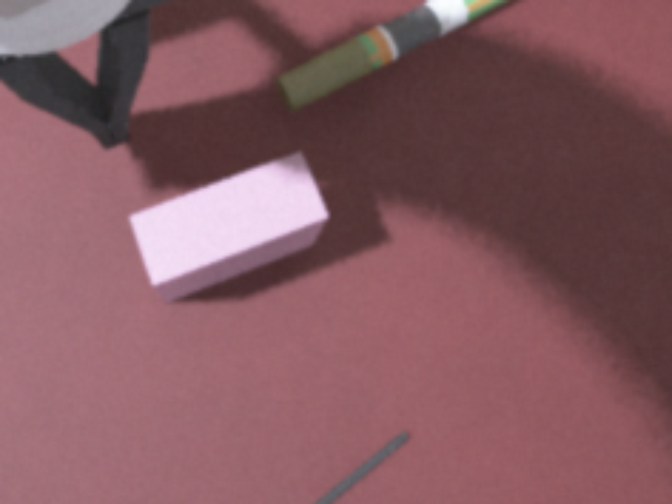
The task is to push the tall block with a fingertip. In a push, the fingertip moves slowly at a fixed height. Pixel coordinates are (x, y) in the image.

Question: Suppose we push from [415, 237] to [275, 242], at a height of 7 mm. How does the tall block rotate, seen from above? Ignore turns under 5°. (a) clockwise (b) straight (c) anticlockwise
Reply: b
